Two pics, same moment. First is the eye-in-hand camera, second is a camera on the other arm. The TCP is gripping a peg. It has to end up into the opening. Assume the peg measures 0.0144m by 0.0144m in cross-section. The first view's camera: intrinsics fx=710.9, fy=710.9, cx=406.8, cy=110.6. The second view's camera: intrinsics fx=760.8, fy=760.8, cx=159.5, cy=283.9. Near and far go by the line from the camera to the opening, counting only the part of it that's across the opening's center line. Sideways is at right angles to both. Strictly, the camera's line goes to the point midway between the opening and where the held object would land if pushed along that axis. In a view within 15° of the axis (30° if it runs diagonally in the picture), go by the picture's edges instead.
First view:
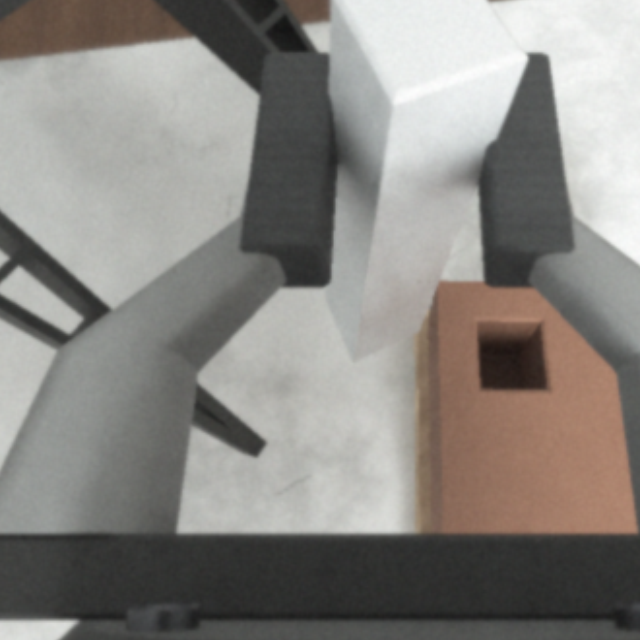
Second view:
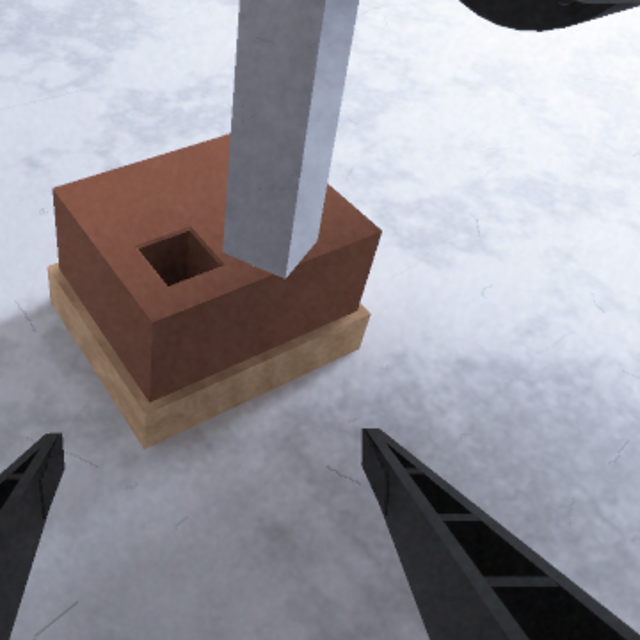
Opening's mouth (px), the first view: [511, 353]
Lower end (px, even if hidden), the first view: [371, 314]
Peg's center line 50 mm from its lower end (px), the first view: [392, 205]
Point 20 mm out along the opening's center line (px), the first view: [527, 329]
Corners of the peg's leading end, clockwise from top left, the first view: [328, 298], [386, 273], [414, 331], [354, 359]
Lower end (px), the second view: [270, 248]
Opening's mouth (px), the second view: [179, 255]
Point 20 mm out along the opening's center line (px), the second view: [183, 194]
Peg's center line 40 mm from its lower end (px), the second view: [291, 70]
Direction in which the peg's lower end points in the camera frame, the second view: [0.00, 0.74, 0.68]
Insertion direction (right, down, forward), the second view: [-0.03, 0.71, 0.71]
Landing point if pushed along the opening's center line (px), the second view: [253, 341]
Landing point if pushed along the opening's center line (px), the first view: [370, 352]
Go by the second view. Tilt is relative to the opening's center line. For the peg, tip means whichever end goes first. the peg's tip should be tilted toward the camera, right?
no
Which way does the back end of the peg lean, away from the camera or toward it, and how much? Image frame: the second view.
Away from the camera, 2 degrees.
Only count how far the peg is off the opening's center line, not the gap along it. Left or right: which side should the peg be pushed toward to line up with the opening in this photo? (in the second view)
left
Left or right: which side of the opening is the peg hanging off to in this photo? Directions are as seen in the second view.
right
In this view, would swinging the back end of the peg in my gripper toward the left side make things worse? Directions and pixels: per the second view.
Yes
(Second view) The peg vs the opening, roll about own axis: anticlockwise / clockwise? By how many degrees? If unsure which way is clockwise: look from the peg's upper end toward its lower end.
Anticlockwise, 26°
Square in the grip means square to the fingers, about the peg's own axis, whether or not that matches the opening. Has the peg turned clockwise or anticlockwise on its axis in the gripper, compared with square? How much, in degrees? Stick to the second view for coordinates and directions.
Anticlockwise, 26°
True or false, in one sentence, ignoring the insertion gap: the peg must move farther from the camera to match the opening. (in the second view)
True, it must move farther from the camera.
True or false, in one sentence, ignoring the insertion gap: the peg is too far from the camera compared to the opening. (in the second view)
False, it is not too far from the camera.
